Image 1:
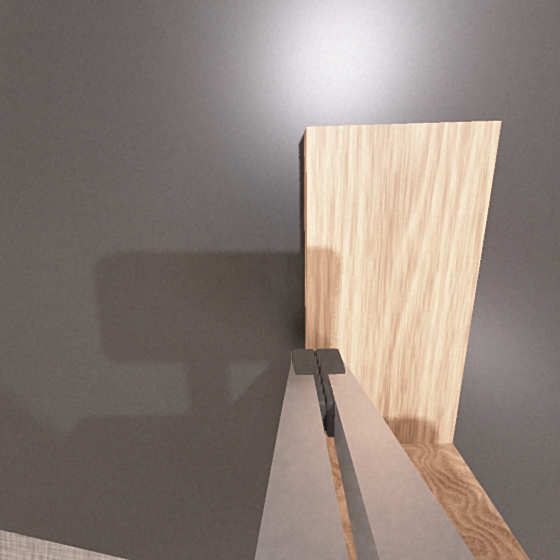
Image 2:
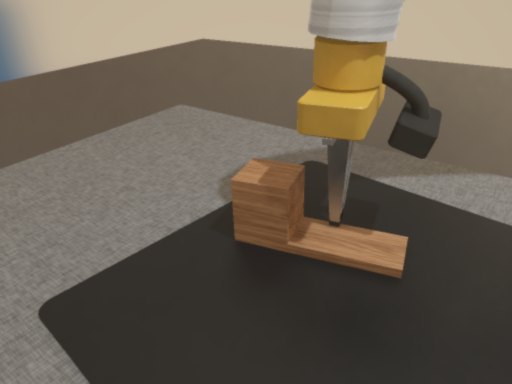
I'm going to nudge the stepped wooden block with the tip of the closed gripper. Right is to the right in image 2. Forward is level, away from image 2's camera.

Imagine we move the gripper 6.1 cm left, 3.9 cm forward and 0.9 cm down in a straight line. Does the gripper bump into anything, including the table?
Yes.
